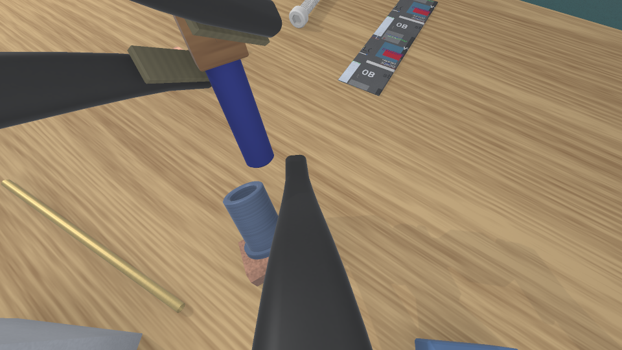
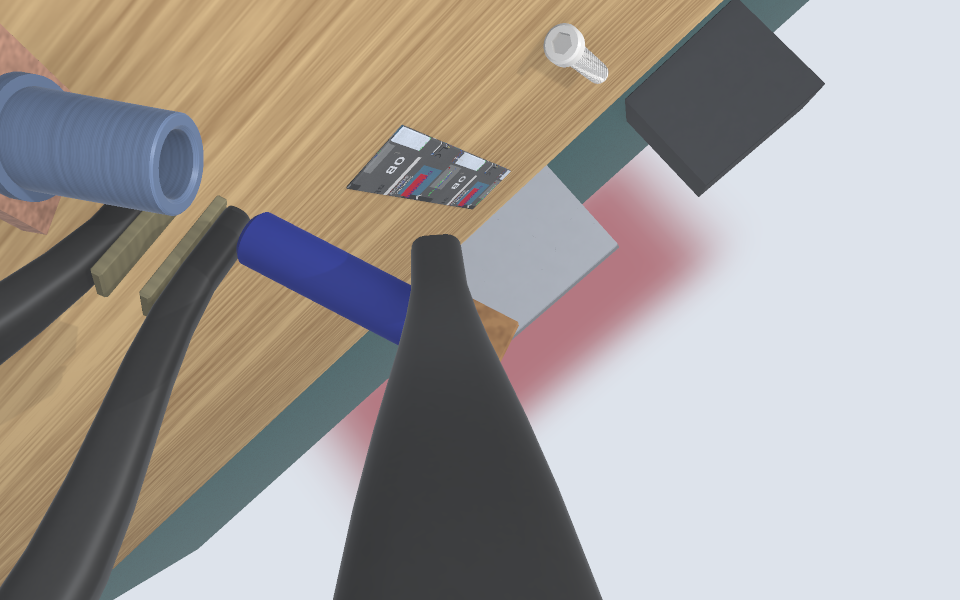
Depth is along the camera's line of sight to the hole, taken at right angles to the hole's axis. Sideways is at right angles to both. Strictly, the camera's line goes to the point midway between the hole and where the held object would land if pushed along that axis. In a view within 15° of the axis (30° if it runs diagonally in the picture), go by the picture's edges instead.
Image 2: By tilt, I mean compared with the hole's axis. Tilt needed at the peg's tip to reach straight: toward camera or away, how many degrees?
Toward, 4.9°

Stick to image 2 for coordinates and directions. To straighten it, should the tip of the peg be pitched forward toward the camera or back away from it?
The tip should be pitched forward toward the camera.

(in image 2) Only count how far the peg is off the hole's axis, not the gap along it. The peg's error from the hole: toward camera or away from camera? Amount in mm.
Away from camera, 9 mm.

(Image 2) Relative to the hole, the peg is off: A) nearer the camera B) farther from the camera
B

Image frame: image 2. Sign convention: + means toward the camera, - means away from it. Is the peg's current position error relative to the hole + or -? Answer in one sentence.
The error is -.

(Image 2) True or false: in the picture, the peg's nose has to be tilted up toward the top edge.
False

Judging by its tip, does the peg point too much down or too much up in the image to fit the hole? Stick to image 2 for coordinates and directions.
up

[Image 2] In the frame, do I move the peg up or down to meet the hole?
up

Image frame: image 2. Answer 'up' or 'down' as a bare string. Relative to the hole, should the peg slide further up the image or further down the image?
up

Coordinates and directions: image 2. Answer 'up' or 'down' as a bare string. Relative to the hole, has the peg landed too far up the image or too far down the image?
down
